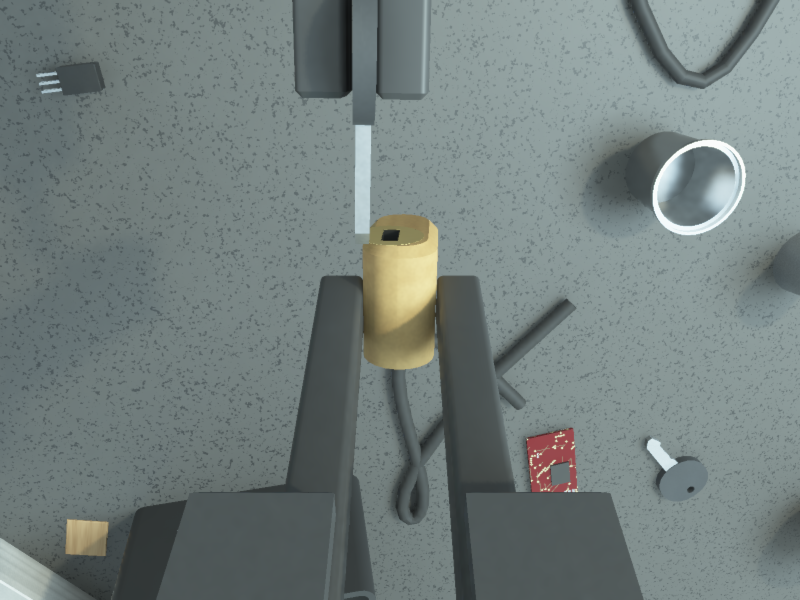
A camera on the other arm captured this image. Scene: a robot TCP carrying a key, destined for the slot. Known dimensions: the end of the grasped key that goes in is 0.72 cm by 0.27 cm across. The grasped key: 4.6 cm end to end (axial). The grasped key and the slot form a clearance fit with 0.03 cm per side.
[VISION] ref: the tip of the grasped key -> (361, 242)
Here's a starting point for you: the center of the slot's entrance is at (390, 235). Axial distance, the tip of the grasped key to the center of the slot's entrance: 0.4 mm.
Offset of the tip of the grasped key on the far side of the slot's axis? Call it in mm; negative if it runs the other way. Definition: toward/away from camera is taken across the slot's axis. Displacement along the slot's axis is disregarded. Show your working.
Tip at (361, 242), slot at (390, 235)
Gap along the axis ≈ 0.4 mm
Pushed straight in, it lands at (361, 244)
Its miss has a component of 9.2 px closer to the camera
Scale that way ≈ 1.53 px/mm
Offset = 9.2 / 1.53 = 6.0 mm
Answer: -6.0

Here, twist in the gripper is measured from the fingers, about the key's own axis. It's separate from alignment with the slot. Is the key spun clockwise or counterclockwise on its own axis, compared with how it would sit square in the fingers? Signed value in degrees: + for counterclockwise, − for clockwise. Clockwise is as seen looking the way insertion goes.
7

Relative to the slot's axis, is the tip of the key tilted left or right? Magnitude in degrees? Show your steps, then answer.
Tip at (361, 242)
30 mm back along its center line: (363, 76)
If it were straight, that would be at (360, 75)
The difference has a component of 3.2 px right
At about 5.82 px/mm, that's 3.2 / 5.82 = 0.5 mm
Its back end leans asin(0.5 / 30) = 1° that way, so its tip points left
Answer: left, 1°

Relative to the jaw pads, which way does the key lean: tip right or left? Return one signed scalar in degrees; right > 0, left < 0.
-1

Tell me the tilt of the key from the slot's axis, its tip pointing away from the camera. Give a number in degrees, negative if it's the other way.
2

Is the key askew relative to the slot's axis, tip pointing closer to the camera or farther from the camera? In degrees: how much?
farther, 2°

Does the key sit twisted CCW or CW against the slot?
It sits twisted 7° CCW.

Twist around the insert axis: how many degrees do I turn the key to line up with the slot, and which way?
7°, clockwise

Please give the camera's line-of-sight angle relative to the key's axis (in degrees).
70°

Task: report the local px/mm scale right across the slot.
5.1

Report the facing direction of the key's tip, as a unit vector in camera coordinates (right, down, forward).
[-0.03, 0.91, 0.41]
